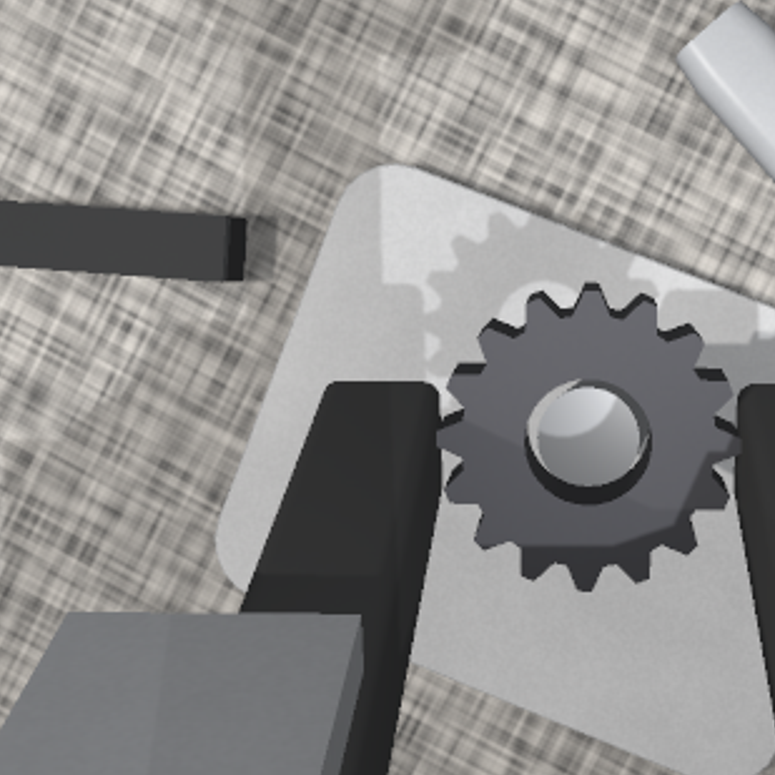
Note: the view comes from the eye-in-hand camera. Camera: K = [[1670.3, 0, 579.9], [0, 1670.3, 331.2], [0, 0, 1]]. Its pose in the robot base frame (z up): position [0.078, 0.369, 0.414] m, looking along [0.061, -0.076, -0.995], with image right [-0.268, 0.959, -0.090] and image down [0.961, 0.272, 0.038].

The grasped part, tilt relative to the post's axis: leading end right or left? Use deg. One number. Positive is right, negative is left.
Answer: -4.8
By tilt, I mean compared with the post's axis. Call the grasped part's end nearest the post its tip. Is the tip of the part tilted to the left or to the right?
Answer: The tip is tilted to the left.
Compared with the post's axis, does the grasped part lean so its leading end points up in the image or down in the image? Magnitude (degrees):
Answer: 4.5° up
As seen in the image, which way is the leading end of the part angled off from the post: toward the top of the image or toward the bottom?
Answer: top
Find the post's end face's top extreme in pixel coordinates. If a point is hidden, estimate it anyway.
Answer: (588, 387)
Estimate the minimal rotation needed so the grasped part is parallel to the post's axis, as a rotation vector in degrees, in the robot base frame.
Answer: [6, -3, 0]
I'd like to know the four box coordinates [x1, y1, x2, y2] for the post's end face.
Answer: [537, 387, 639, 489]
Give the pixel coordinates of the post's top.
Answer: (588, 438)
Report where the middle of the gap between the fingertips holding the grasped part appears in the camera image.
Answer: (588, 438)
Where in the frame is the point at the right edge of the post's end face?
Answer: (639, 439)
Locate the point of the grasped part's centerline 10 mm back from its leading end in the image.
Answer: (588, 441)
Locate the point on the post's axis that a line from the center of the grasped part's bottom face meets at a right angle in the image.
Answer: (571, 459)
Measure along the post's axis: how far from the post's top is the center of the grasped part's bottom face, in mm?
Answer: Can't tell exactly from nearly end-on: probably 6 to 29 mm. A side view would help.
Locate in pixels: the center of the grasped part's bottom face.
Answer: (588, 426)
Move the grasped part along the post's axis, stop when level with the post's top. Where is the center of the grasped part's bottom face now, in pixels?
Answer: (603, 409)
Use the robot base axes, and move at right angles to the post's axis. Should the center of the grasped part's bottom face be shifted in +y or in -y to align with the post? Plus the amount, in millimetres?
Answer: 0.9 mm -y
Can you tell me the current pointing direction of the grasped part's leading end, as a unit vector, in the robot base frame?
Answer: [-0.05, -0.10, -0.99]
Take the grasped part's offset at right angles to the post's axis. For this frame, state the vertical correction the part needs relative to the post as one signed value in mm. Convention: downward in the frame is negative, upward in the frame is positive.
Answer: -3.9 mm
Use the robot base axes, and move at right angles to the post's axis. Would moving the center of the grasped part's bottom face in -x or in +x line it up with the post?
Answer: +x
